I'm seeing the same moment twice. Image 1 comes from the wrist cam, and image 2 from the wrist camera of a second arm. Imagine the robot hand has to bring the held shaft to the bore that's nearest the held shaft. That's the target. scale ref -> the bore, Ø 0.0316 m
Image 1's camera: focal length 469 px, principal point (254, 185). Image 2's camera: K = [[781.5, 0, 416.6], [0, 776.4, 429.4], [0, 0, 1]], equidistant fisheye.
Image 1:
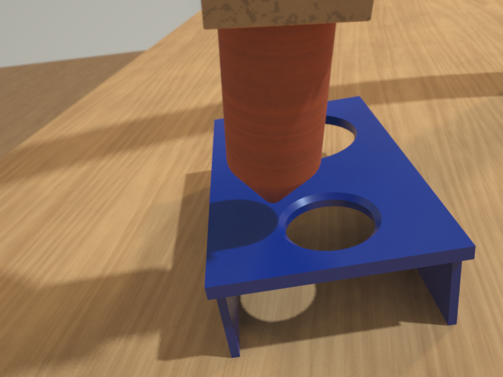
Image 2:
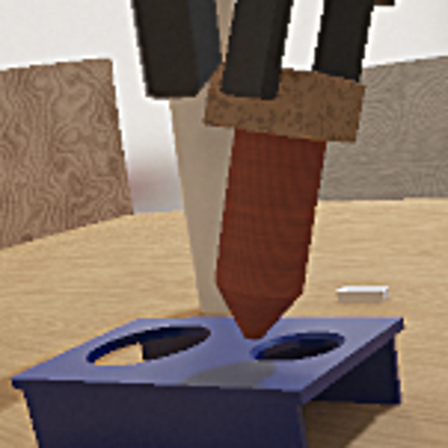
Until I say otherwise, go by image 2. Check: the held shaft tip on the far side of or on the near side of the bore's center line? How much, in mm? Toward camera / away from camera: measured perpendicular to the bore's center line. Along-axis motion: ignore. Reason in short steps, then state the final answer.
Image 2: leading end at (252, 337), bore at (297, 345)
Image 1: leading end at (272, 196), bore at (328, 218)
Let g be the gap along the axis, d the offset away from image 2's camera, and s the offset to the right in image 2
s ≈ -15.1 mm
In image 2 it looks 5.3 mm out along the axis: 0.96 g + 0.27 d + 0.01 s = 5.3
In image 1 it looks -18.7 mm across the axis (right is positive): 0.74 d + 0.67 s = -18.7
Solving: g = 8.9 mm, d = -11.6 mm
=> near side, 11.6 mm
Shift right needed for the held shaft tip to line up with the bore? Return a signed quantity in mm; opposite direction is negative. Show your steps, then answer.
Leading end at (252, 337), bore at (297, 345)
Gap along the axis ≈ 8.9 mm
Pushed straight in, it lands at (256, 361)
Its miss has a component of 42.3 px left
Scale that way ≈ 2.8 px/mm
Offset = 42.3 / 2.8 = 15.1 mm
=> 15.1
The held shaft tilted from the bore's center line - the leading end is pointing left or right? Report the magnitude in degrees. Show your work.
Leading end at (252, 337)
50 mm back along its center line: (271, 194)
If it were straight, that would be at (231, 195)
The difference has a component of 40.5 px right
At about 3.02 px/mm, that's 40.5 / 3.02 = 13.4 mm
Its back end leans asin(13.4 / 50) = 16° that way, so its leading end points left
=> left, 16 degrees
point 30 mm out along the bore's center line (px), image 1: (321, 141)
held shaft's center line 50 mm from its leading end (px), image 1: (275, 68)
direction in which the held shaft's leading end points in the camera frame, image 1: [0.01, 0.73, 0.68]
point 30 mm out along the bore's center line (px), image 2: (285, 266)
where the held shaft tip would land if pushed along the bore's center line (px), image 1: (276, 217)
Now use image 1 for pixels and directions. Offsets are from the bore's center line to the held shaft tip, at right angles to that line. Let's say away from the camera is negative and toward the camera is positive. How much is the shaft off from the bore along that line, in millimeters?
-4.8 mm
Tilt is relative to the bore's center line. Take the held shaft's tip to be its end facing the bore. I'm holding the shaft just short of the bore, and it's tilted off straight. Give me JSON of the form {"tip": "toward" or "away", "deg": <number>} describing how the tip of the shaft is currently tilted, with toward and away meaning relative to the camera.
{"tip": "away", "deg": 13}
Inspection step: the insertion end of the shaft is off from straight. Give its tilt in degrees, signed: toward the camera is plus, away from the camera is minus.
-13°
